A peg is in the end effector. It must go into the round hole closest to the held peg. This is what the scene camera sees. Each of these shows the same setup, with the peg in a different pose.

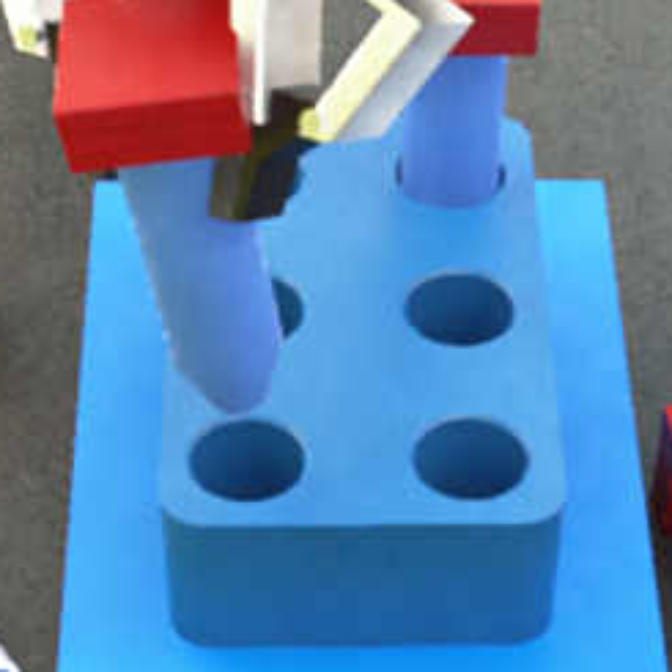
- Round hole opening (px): (247, 457)
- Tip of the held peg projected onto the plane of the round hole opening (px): (241, 445)

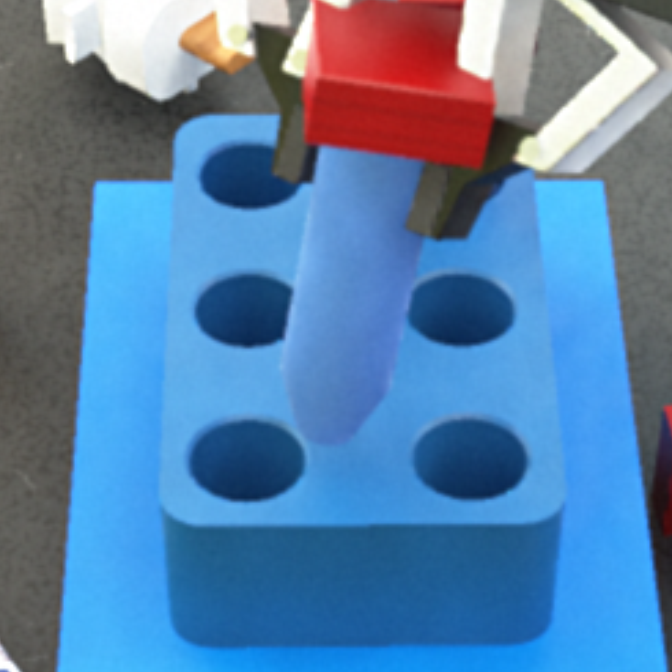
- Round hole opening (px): (247, 457)
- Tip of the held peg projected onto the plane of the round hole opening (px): (325, 455)

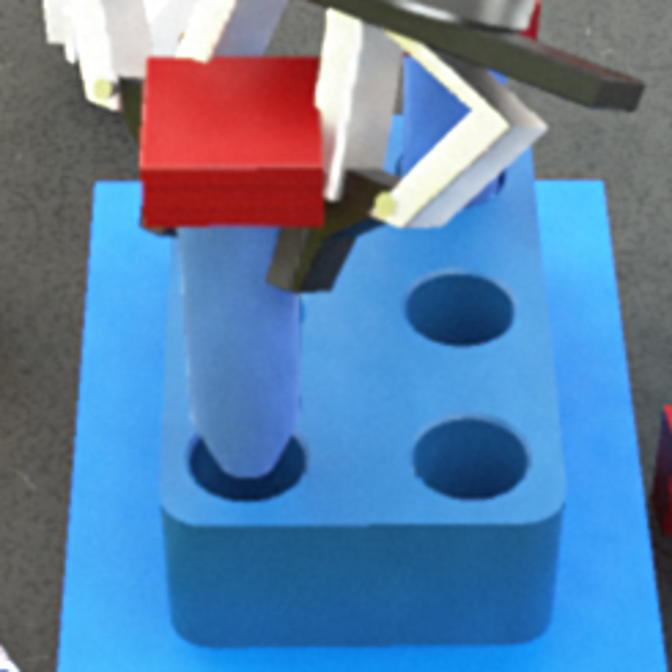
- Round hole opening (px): (247, 457)
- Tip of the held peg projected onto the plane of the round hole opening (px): (247, 457)

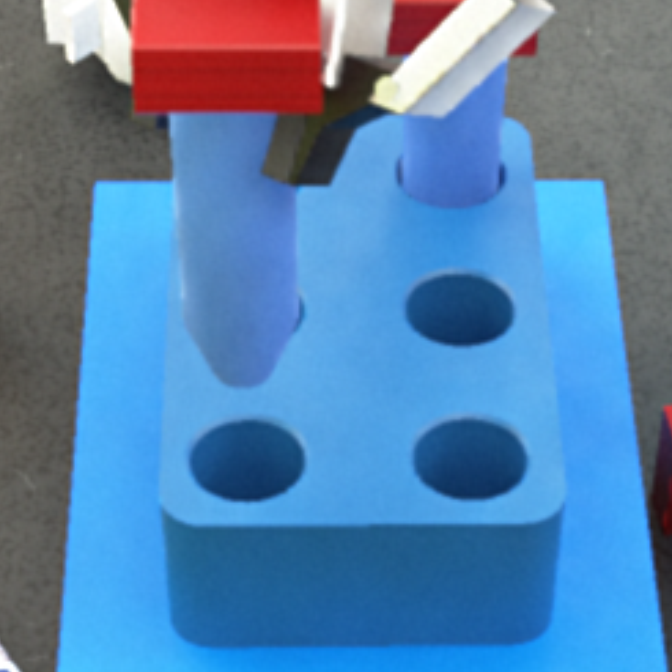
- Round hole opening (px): (247, 457)
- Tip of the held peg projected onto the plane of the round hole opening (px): (246, 449)

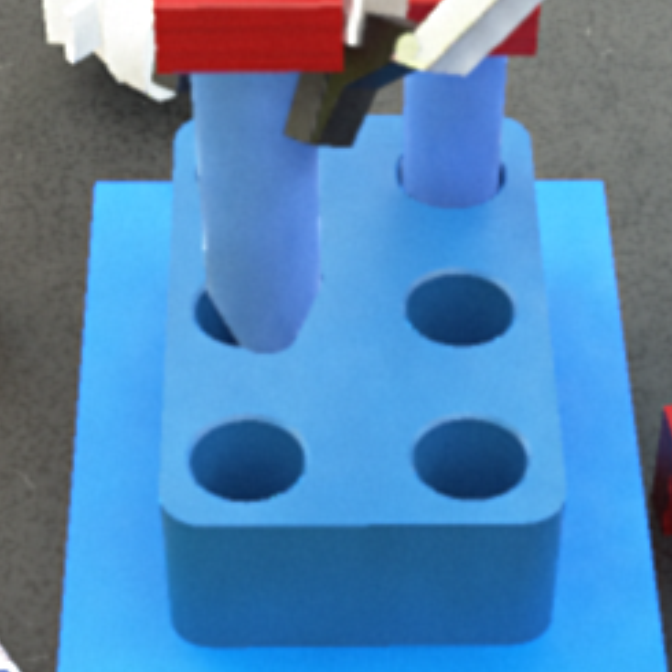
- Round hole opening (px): (247, 457)
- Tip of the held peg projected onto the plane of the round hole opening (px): (269, 432)

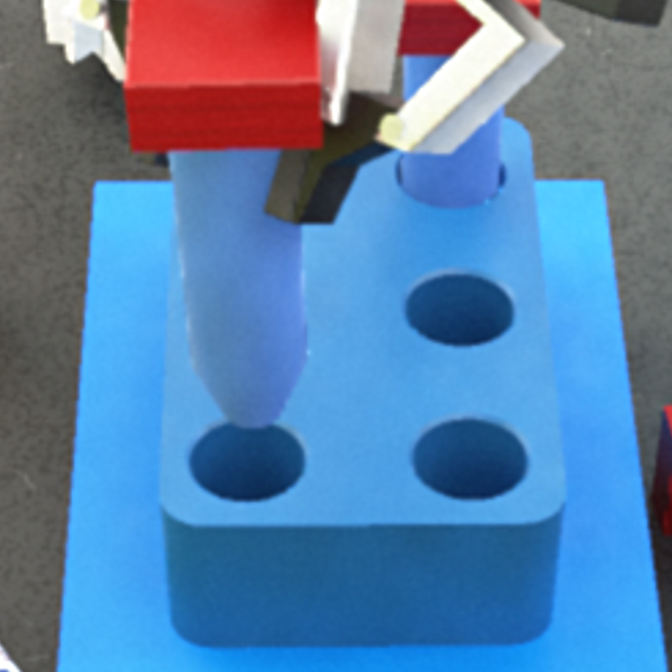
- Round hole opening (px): (247, 457)
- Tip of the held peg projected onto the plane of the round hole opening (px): (256, 495)

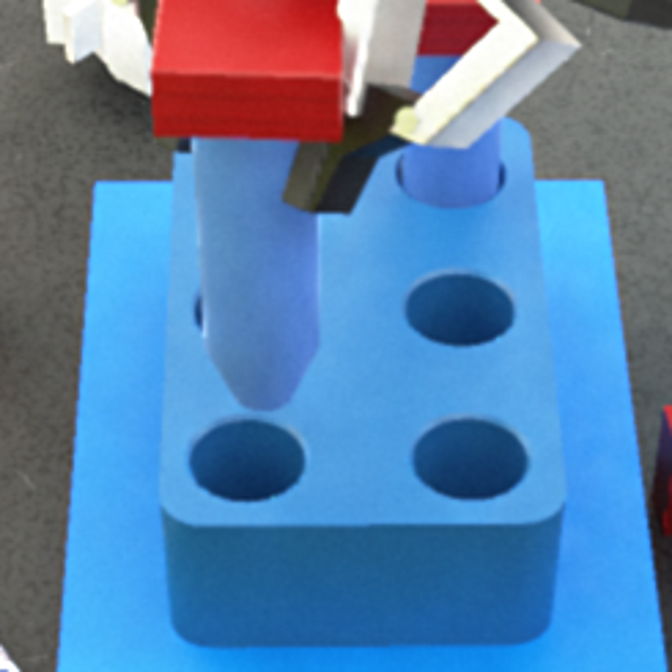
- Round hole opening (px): (247, 457)
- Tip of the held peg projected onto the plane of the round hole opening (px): (266, 466)

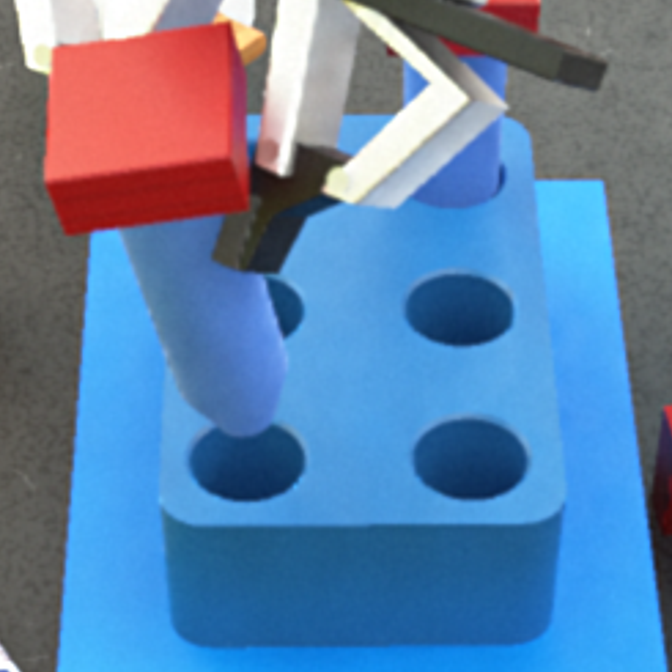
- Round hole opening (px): (247, 457)
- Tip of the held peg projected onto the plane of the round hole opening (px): (248, 465)
